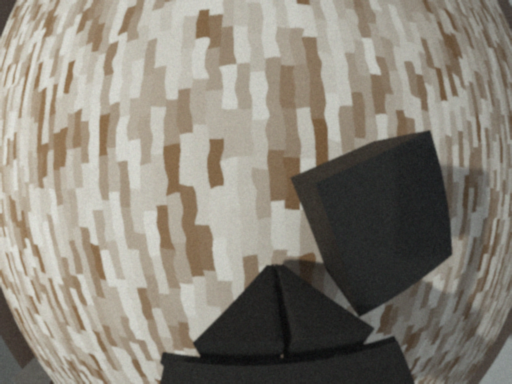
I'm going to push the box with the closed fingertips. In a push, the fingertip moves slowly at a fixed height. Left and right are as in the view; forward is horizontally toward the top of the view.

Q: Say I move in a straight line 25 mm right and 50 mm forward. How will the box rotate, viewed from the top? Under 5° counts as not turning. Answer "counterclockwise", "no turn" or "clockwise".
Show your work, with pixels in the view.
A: The push goes from (274, 272) to (323, 181).
In the view, it goes mostly up.
The center of mass is at (373, 215). Projected to the push's height, it's at (360, 209).
The push's line passes left of the center of mass.
Pushing up, left of the center of mass, turns it clockwise.
Answer: clockwise

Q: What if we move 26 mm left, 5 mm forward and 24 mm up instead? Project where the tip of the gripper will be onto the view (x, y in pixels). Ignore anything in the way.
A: (220, 285)

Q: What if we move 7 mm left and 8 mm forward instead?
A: (261, 258)

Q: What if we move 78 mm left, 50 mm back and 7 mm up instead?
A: (152, 335)

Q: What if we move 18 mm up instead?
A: (277, 288)
